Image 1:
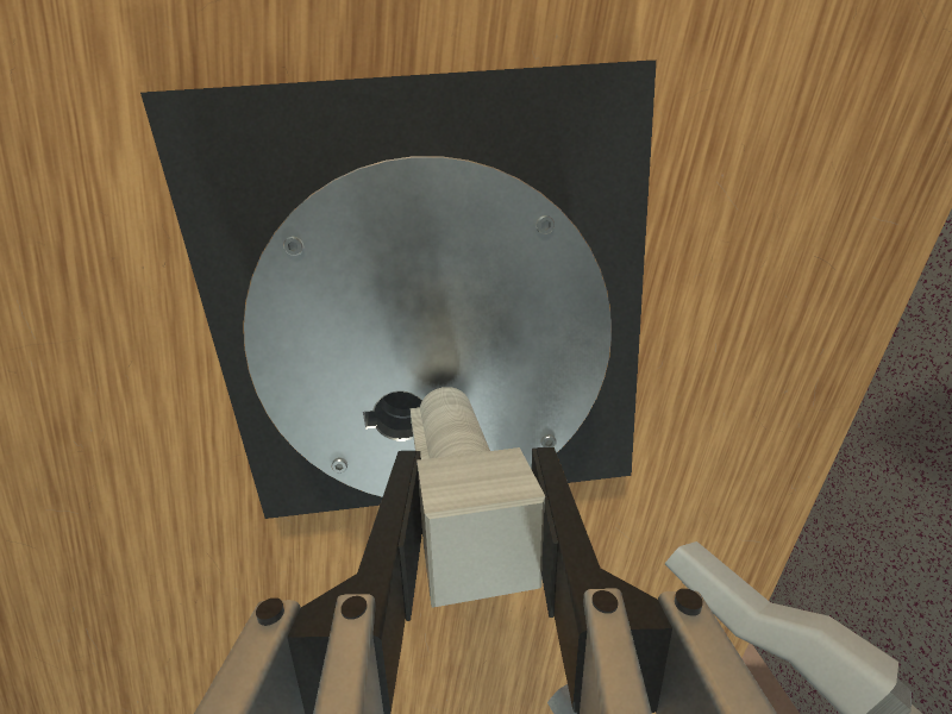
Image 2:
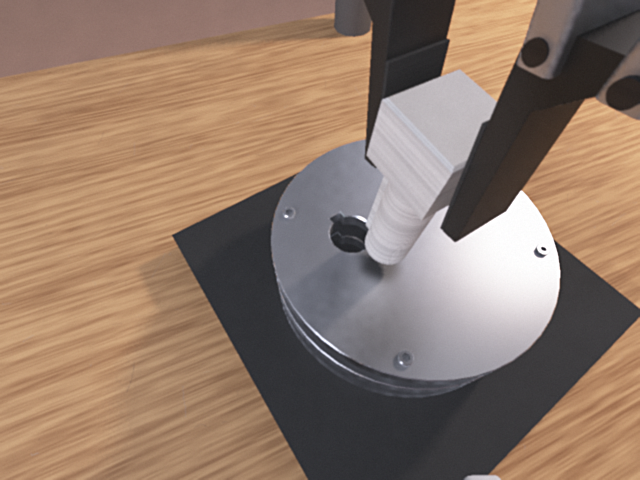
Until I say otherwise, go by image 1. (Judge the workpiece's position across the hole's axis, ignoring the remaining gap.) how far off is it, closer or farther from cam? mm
closer, 7.8 mm
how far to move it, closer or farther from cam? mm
farther, 7.8 mm
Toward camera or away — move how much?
7.8 mm away from the camera.
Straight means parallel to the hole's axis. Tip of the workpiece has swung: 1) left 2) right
1
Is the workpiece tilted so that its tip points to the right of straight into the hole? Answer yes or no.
no
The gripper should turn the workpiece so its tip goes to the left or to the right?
So the tip goes to the right.
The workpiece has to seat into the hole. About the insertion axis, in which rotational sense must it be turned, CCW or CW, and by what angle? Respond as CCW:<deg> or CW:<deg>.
CCW:3
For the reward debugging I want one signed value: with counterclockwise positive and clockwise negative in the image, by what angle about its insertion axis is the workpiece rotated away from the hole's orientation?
-3°
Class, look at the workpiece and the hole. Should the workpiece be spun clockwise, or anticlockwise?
anticlockwise
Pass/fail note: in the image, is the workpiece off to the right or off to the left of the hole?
Off to the right
